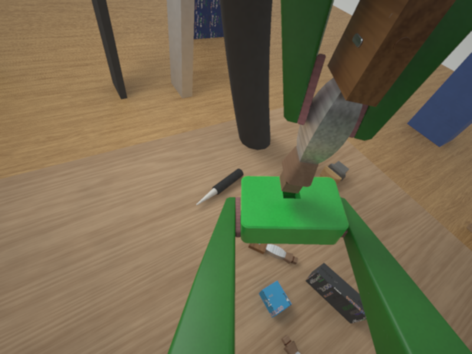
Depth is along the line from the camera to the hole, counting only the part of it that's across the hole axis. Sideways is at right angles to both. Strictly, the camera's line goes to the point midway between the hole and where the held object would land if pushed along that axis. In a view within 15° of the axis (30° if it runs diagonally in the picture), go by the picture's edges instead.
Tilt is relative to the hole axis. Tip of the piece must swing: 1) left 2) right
2

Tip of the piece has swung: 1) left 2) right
1

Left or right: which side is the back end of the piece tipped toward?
Right

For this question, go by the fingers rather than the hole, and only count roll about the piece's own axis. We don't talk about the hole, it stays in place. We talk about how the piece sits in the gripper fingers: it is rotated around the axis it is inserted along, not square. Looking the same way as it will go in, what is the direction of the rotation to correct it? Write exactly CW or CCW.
CW

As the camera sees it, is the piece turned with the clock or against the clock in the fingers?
against

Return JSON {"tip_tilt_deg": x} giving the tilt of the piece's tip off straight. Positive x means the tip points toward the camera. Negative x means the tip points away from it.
{"tip_tilt_deg": 5}

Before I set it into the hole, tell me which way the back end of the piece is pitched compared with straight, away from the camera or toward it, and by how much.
Away from the camera by 5°

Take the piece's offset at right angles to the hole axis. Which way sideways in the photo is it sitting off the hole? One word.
left

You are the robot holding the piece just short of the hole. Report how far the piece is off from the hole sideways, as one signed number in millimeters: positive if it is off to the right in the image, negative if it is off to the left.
-2 mm

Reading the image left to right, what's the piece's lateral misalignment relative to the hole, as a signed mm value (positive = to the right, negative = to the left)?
-2 mm

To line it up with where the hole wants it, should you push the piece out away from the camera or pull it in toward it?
Push out

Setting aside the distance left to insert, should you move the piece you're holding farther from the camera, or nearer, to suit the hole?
Farther
